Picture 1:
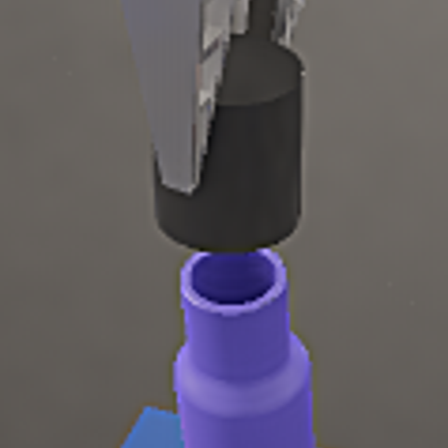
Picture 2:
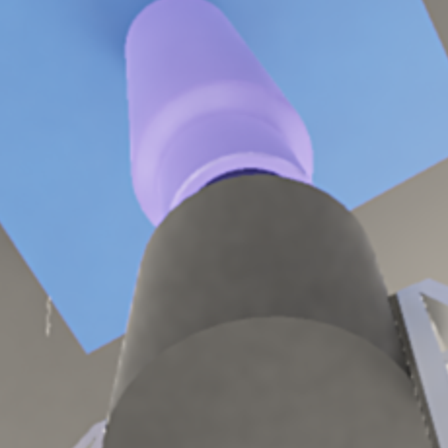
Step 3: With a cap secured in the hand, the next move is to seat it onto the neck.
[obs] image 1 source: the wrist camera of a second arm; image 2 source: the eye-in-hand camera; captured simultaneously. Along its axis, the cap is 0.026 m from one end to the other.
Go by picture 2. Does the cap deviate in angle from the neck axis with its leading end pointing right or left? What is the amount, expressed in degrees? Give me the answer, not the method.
Right, 7.5 degrees
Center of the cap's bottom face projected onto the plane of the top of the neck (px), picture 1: (233, 272)
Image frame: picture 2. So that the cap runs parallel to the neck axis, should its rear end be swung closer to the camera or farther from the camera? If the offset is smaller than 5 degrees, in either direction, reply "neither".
neither
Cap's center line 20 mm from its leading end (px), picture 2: (266, 413)
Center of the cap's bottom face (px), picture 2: (259, 285)
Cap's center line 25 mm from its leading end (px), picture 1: (225, 71)
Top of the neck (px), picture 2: (247, 230)
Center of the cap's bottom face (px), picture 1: (228, 214)
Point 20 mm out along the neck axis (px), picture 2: (277, 316)
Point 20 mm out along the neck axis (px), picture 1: (224, 179)
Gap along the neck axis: 1.24 cm
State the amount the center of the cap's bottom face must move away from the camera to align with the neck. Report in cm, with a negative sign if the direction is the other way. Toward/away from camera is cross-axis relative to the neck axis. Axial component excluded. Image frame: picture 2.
-0.04
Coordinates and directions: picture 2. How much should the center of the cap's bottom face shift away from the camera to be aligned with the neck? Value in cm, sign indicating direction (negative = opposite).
-0.04
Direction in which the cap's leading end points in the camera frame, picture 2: [-0.07, -0.28, 0.96]
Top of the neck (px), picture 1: (233, 275)
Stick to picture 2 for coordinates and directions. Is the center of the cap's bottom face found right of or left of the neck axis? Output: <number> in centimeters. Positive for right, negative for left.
-0.07
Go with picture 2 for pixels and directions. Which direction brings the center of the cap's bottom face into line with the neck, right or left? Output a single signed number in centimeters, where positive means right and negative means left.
+0.07
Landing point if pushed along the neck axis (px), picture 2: (242, 235)
